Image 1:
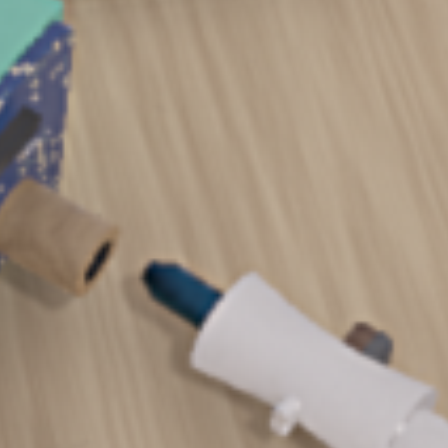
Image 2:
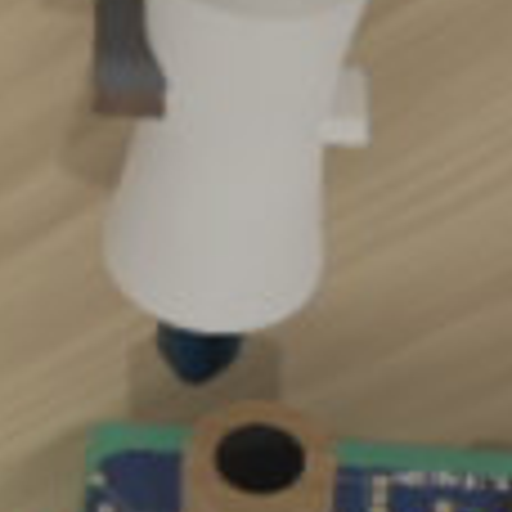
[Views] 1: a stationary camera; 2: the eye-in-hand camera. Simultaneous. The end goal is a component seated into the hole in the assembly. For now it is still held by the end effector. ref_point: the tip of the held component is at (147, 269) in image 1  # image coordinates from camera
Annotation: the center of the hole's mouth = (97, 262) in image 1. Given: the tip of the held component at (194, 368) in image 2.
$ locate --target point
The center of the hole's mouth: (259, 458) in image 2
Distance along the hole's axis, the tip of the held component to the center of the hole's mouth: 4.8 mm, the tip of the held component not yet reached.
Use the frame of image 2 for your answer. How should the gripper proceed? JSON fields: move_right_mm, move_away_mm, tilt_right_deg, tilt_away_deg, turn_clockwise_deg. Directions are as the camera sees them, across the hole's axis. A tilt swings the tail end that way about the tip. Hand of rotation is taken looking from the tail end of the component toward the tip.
{"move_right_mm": 4.9, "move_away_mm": -3.9, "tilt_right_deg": -4, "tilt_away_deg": 0, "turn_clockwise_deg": 0}
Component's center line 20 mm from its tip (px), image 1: (271, 350)
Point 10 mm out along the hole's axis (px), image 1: (162, 298)
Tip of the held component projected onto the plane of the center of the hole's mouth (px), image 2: (192, 412)
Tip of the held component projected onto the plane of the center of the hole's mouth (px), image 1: (116, 252)
